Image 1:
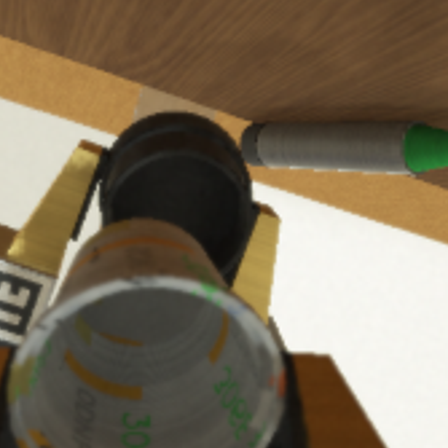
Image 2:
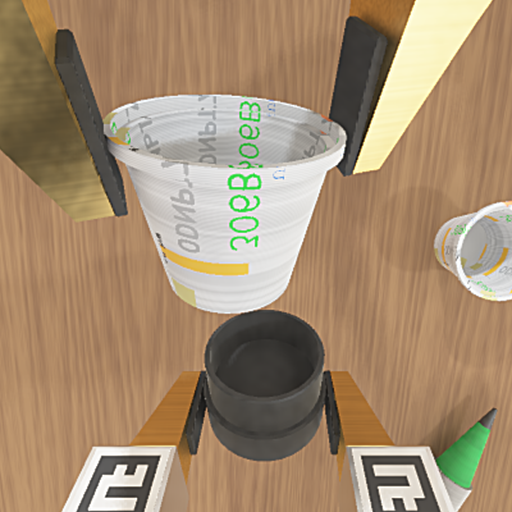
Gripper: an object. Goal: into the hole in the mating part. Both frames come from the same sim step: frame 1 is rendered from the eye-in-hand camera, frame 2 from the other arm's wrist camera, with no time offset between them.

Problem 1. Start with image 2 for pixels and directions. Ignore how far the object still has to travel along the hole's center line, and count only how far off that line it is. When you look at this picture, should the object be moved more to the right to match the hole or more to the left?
right
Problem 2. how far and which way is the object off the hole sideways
7 mm left
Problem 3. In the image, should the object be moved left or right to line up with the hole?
Right
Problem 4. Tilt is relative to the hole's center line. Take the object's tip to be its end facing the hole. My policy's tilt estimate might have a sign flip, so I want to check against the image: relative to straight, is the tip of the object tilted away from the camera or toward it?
The tip is tilted away from the camera.
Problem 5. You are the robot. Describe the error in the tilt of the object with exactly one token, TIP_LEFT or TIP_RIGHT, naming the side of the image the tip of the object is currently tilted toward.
TIP_LEFT
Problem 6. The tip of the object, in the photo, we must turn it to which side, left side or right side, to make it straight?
right
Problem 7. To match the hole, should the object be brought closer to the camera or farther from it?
Farther
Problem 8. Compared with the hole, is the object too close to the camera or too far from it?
Too close
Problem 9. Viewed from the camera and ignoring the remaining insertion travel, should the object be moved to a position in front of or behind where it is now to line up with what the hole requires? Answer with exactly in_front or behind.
behind
